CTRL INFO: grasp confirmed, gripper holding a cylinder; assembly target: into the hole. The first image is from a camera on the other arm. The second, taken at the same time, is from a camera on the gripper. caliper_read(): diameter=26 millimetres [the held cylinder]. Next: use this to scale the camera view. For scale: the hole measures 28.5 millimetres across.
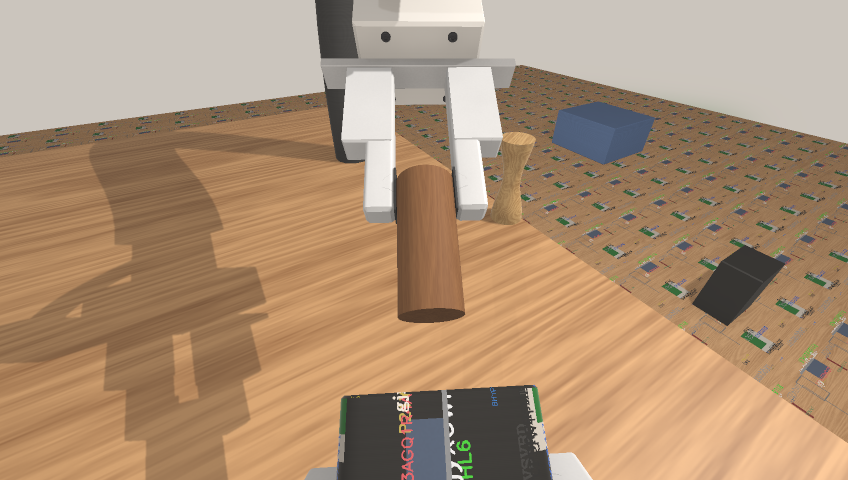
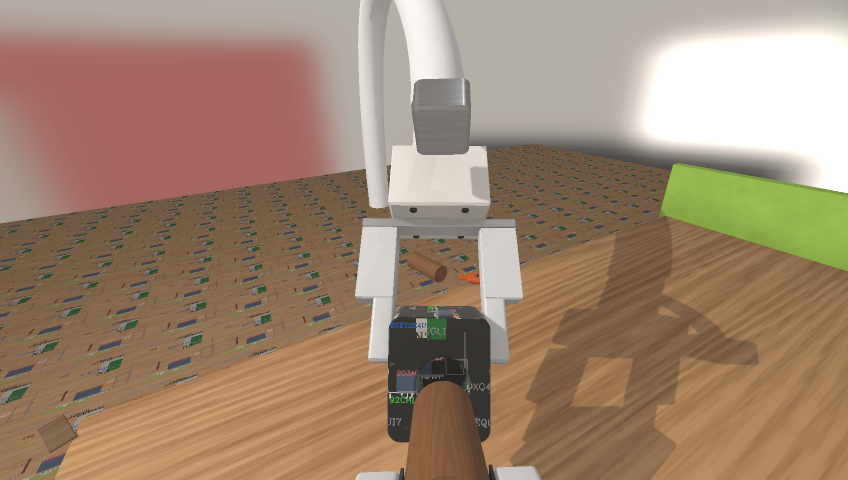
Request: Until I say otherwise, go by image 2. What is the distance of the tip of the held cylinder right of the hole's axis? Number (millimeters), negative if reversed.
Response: -0.9

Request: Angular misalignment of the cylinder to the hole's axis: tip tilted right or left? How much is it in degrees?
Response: left, 0.1°
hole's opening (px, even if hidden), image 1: (432, 391)
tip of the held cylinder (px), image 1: (431, 316)
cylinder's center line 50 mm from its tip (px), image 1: (425, 204)
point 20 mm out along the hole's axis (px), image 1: (429, 332)
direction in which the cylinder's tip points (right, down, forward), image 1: [0.05, 0.90, -0.43]
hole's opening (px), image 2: (443, 385)
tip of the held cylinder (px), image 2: (442, 410)
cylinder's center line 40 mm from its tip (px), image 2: (446, 471)
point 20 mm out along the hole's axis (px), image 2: (444, 403)
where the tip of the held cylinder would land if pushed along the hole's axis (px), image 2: (441, 387)
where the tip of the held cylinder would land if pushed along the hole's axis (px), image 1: (435, 390)

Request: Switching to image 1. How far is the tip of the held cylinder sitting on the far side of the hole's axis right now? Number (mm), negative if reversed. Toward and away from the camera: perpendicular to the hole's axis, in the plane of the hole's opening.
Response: +0.5
